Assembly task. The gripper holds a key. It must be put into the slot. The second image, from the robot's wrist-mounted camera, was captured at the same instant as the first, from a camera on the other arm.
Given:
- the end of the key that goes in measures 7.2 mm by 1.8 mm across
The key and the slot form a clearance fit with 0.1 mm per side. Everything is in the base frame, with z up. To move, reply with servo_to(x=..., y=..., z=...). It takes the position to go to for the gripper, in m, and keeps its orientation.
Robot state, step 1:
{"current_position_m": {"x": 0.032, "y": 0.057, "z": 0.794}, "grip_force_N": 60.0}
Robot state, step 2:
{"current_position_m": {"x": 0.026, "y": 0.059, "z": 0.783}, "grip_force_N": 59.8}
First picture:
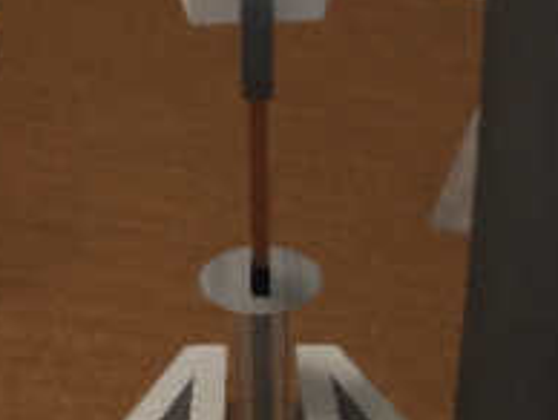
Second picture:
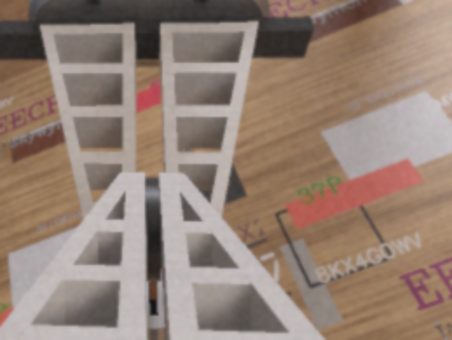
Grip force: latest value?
59.8 N
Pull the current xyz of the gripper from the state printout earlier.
{"x": 0.026, "y": 0.059, "z": 0.783}
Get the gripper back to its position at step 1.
servo_to(x=0.032, y=0.057, z=0.794)
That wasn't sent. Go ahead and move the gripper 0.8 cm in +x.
servo_to(x=0.034, y=0.059, z=0.783)
